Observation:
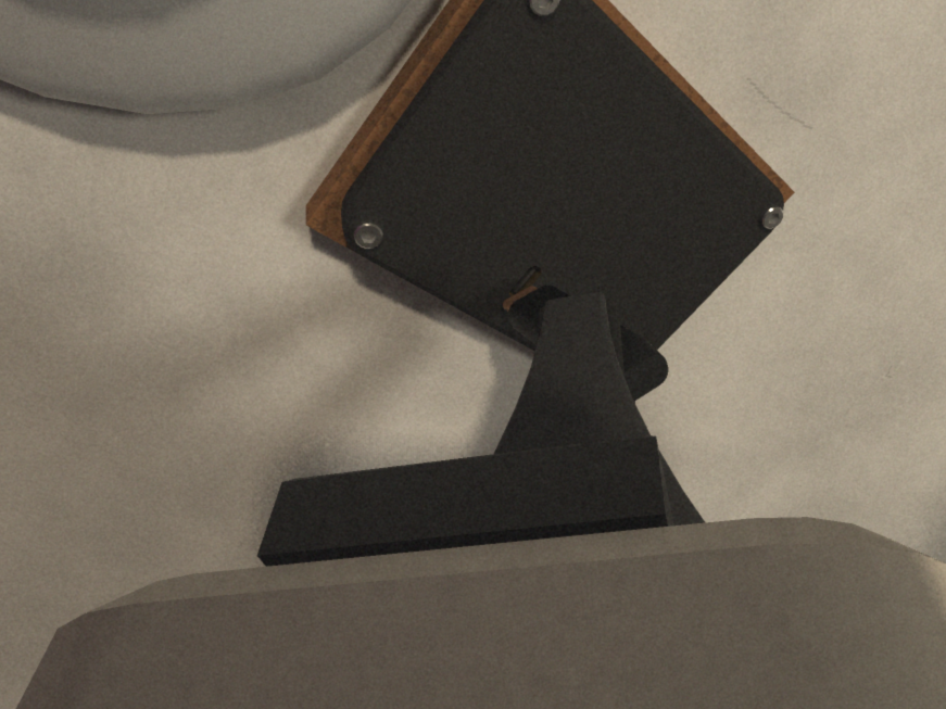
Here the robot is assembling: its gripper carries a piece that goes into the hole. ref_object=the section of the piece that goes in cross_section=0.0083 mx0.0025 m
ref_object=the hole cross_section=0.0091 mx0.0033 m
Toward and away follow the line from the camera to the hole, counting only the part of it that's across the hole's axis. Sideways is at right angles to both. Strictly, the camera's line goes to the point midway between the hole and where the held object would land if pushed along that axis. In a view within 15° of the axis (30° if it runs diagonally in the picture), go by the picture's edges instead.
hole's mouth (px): (525, 282)
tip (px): (519, 297)
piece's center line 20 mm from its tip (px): (563, 326)
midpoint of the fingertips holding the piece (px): (588, 346)
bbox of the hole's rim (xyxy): [509, 266, 541, 299]
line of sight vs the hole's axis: 34°
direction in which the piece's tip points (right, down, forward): [-0.45, -0.31, 0.83]
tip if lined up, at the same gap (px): (528, 288)
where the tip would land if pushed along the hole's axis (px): (516, 292)
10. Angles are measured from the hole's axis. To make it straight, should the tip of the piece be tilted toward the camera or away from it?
The tip should be tilted 9° toward the camera.
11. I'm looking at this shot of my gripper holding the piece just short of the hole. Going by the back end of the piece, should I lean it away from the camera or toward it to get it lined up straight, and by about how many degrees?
Away from the camera, 9°
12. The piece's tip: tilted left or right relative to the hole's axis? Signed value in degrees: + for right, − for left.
-15
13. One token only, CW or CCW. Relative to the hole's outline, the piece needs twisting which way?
CCW
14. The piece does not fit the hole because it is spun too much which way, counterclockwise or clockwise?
clockwise
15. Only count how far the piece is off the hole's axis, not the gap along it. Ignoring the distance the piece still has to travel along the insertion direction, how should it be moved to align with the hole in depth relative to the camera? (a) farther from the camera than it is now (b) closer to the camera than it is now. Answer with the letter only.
b
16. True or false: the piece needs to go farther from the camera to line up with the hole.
False
